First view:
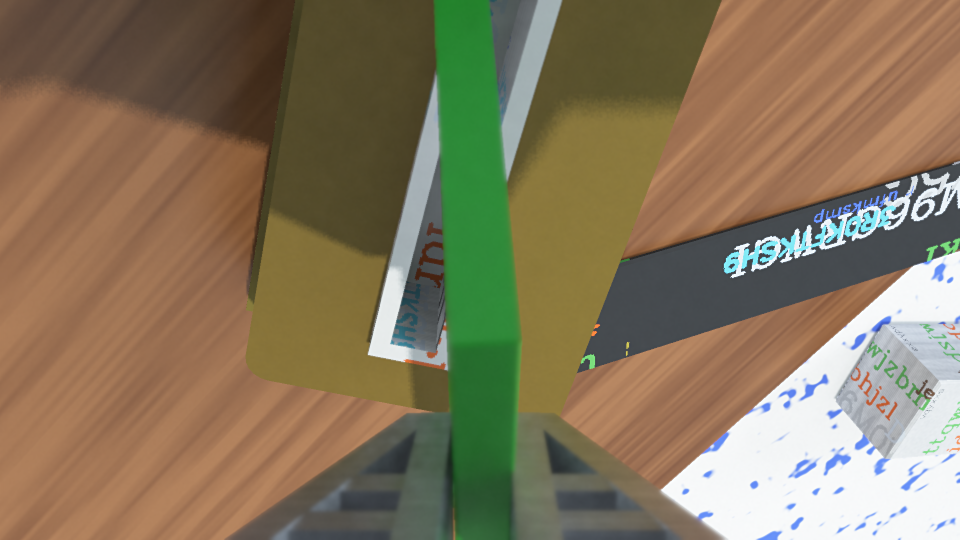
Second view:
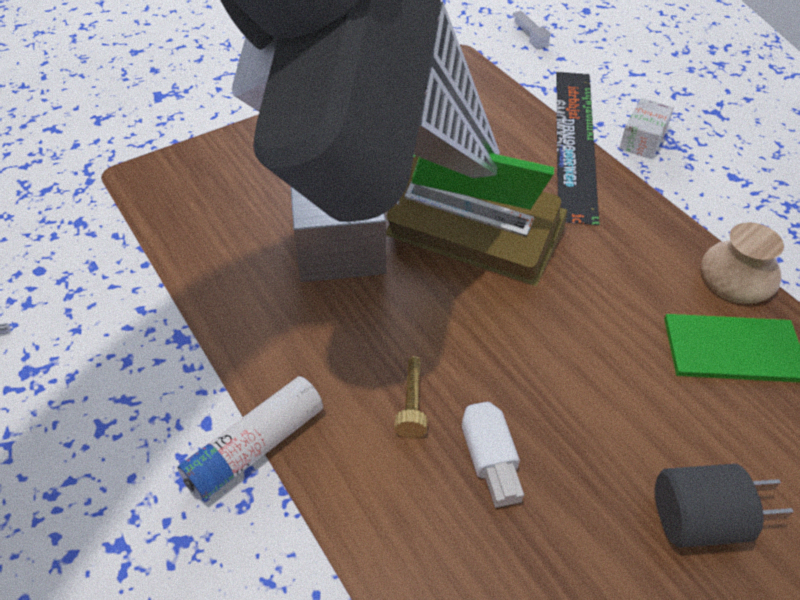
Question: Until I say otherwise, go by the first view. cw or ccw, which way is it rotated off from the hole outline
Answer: ccw
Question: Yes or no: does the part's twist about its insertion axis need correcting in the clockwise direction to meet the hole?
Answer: Yes
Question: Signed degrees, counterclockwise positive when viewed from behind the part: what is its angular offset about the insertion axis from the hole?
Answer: +14
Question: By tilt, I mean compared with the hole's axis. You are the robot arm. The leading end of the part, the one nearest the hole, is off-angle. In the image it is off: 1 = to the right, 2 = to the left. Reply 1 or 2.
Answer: 2
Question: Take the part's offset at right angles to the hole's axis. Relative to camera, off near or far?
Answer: Far
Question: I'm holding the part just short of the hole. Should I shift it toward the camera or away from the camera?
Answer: I should shift it toward the camera.
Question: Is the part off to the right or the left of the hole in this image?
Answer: The left
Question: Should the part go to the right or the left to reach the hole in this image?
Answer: The right
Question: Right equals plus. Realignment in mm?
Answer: 0.7 mm
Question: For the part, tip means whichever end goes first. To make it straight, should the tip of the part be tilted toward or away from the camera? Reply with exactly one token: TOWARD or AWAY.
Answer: AWAY
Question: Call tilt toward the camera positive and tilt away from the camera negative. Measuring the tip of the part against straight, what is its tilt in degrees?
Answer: +17°
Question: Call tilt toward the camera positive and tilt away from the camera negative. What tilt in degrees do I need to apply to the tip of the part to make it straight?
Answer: -17°
